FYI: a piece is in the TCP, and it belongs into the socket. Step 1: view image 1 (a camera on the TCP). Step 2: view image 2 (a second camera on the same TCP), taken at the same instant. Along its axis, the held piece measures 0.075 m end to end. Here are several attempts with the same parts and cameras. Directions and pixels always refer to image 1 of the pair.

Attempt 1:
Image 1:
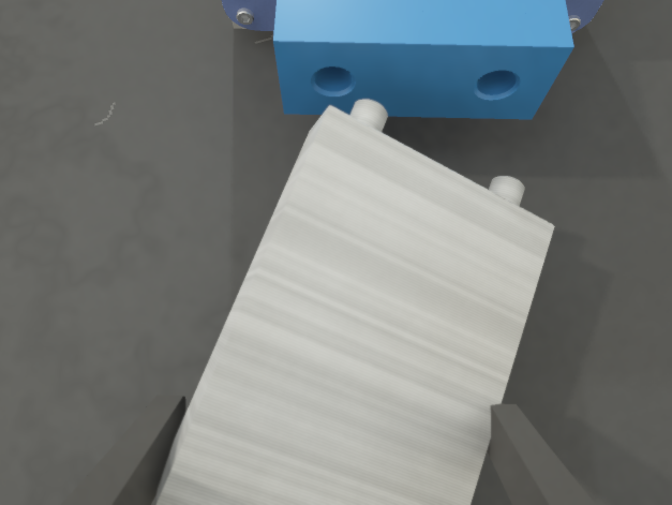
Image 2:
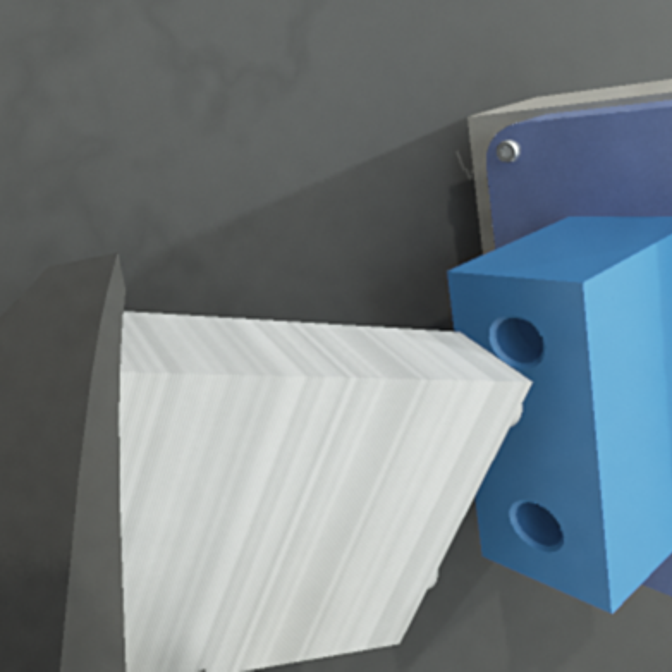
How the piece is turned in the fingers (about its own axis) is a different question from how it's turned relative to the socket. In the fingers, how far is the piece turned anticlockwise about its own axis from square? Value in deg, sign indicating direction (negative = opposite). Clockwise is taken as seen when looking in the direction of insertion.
-18.8

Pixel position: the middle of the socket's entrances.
[414, 83]

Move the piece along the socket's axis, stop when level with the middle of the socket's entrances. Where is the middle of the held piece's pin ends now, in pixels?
[440, 99]

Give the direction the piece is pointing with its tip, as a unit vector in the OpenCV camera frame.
[0.36, -0.91, 0.22]

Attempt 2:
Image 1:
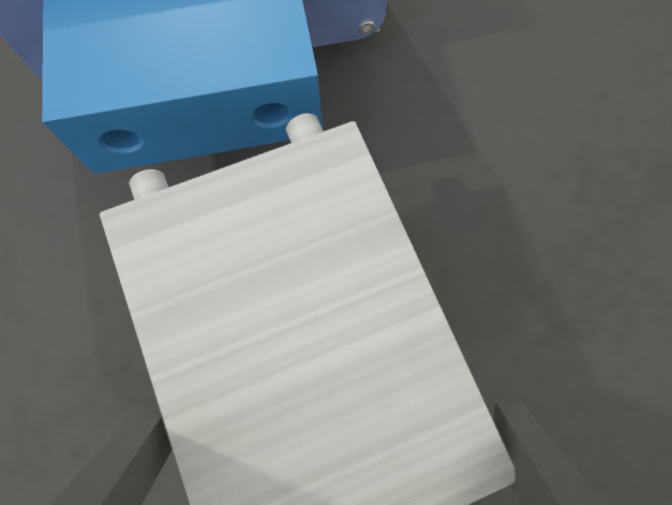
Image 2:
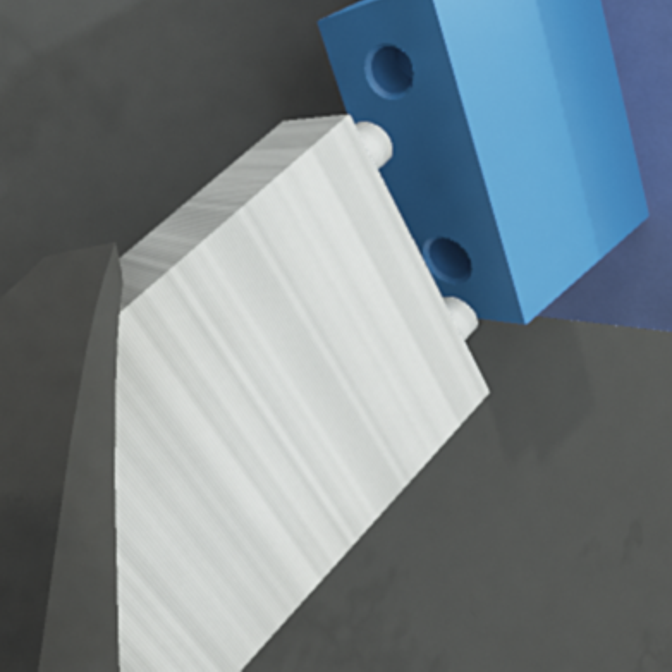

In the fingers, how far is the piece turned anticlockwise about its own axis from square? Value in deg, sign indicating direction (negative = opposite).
-1.5

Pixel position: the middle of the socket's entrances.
[196, 128]

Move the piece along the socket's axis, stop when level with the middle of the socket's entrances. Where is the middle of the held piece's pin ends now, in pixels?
[219, 110]

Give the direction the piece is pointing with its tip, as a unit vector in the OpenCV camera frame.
[-0.38, -0.90, 0.23]

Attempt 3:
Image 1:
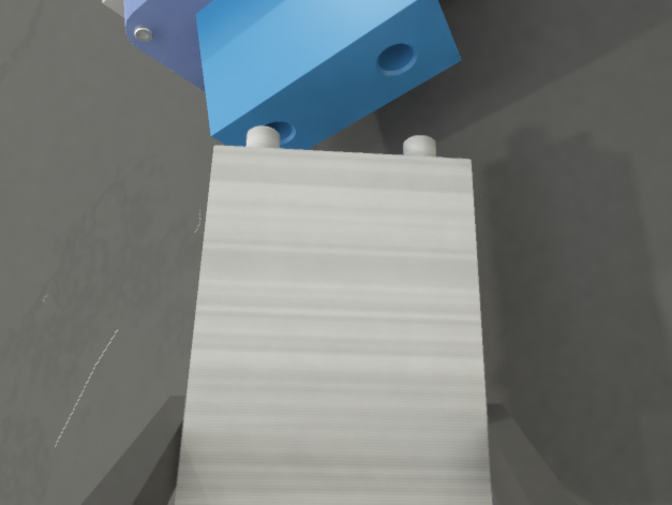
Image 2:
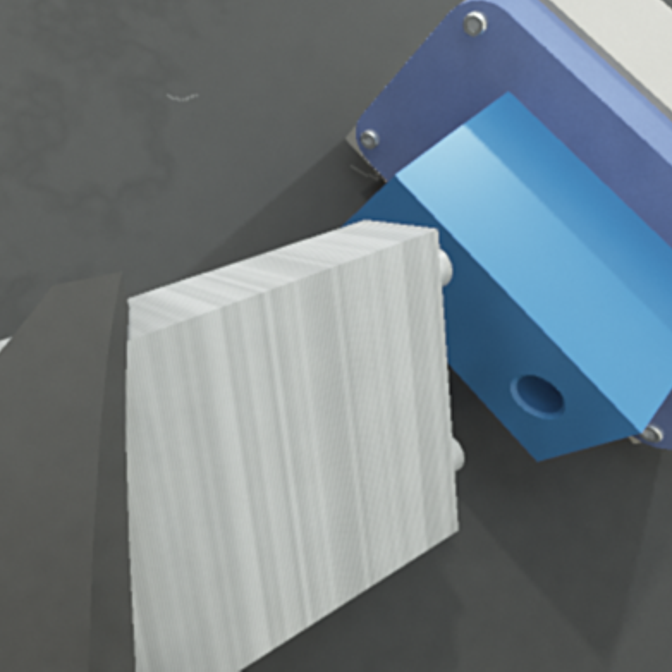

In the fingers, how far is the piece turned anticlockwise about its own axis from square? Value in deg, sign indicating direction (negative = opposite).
-3.7

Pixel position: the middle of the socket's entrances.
[333, 99]

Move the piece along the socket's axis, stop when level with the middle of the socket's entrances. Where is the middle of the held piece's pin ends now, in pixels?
[330, 92]

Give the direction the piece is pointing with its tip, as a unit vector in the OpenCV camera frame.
[0.02, -0.95, 0.31]

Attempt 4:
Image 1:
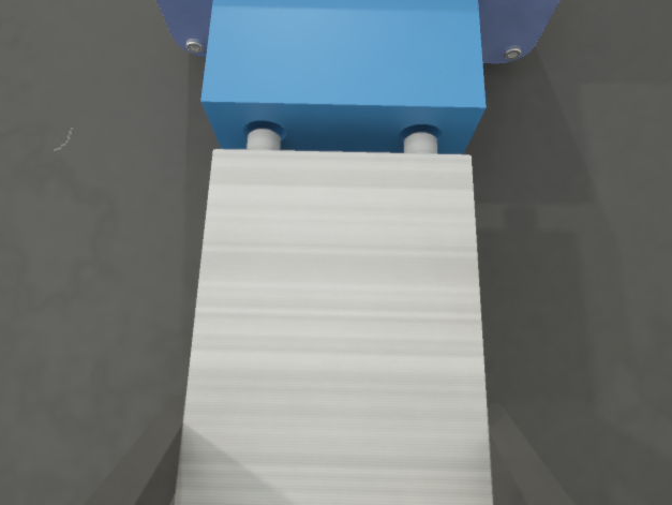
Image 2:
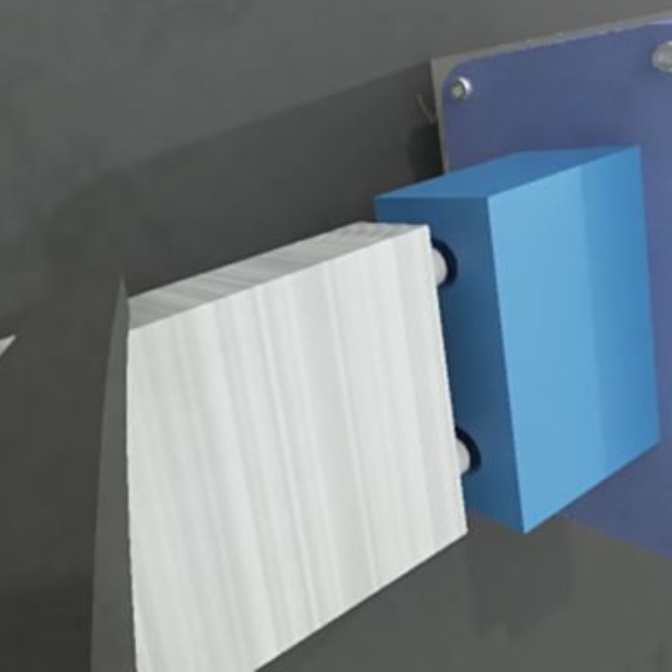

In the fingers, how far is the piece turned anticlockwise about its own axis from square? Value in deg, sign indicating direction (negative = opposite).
0.0

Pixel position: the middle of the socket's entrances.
[342, 133]

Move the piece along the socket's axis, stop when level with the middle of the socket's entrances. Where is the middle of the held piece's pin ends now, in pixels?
[342, 133]

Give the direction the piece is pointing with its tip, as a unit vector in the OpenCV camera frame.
[0.02, -0.95, 0.31]
